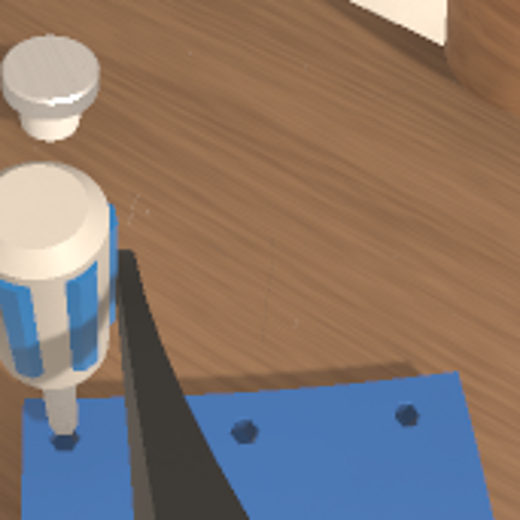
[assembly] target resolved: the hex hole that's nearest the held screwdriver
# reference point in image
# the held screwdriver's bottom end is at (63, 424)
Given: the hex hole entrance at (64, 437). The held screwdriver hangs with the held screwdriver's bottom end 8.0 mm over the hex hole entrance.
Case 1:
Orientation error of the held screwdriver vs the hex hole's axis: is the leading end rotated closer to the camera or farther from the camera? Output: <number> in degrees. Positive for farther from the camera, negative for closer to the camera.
1
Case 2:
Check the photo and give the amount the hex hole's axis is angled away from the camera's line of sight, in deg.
19°
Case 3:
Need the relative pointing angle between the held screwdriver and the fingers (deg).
67°
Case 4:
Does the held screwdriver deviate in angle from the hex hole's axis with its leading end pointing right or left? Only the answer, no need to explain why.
right
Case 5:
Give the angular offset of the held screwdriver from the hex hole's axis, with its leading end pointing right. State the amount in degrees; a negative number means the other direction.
4
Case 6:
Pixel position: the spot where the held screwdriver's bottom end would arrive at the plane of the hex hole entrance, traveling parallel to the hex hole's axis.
(63, 435)
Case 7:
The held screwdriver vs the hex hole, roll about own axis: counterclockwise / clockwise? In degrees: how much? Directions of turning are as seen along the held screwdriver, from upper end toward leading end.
Can't tell exactly from this view: somewhere between 10° clockwise and 18° counterclockwise. I'd look again from closer, or from another side.
